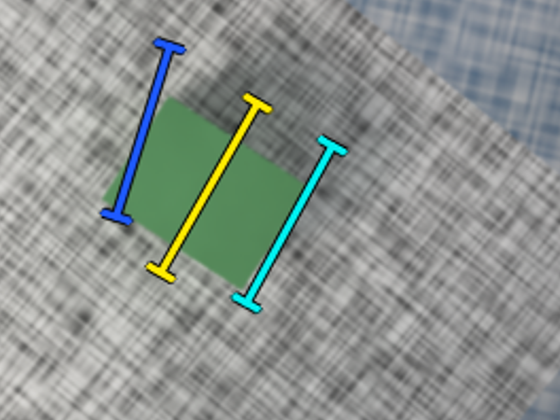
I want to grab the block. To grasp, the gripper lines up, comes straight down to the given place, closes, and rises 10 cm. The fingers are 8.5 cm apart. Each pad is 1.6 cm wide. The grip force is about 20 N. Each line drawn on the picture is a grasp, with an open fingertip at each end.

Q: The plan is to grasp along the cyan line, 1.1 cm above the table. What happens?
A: It slips out as the fingers close.
